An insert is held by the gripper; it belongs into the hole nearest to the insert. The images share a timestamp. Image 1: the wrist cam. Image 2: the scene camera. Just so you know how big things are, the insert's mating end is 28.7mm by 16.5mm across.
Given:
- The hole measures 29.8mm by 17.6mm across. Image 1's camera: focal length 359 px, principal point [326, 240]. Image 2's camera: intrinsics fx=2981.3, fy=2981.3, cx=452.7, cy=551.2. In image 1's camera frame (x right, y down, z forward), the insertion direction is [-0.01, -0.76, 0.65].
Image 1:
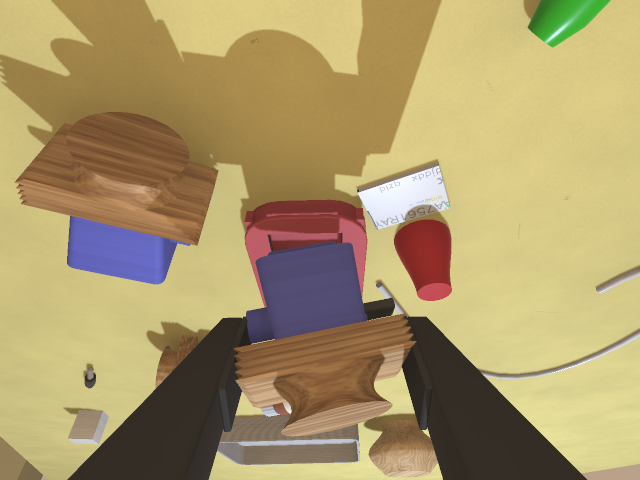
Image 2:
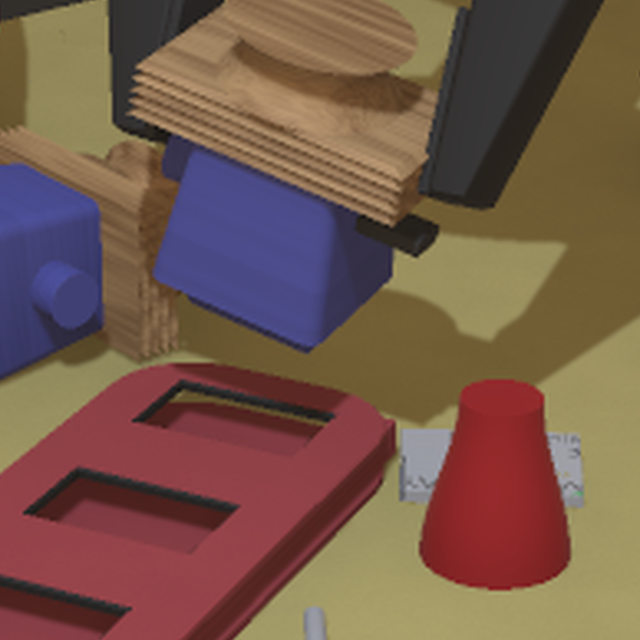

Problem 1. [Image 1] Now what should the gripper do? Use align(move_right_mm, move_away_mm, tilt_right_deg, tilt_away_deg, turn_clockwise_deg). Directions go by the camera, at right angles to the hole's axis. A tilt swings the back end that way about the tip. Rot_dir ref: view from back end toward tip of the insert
align(1.5, 12.7, -12, -3, -2)
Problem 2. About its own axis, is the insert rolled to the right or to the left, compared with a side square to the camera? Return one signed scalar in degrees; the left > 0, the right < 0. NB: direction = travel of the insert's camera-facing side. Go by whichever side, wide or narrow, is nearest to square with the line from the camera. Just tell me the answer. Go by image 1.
-4
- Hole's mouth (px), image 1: [306, 247]
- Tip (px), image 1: [302, 256]
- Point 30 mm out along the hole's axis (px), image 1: [304, 309]
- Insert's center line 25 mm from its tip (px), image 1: [315, 317]
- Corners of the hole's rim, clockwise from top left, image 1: [268, 235], [341, 233], [341, 259], [274, 261]
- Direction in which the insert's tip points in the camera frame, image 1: [-0.21, -0.78, 0.59]
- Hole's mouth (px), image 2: [235, 417]
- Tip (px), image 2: [266, 312]
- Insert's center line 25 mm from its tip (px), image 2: [289, 191]
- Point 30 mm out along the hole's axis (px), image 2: [234, 259]
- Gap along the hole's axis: 15 mm
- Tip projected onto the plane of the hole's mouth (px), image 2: [266, 388]
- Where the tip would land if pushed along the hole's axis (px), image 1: [303, 227]
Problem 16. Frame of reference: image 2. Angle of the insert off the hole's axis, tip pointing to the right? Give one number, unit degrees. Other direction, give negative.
-9
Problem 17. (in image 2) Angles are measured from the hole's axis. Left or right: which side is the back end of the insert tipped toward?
Right
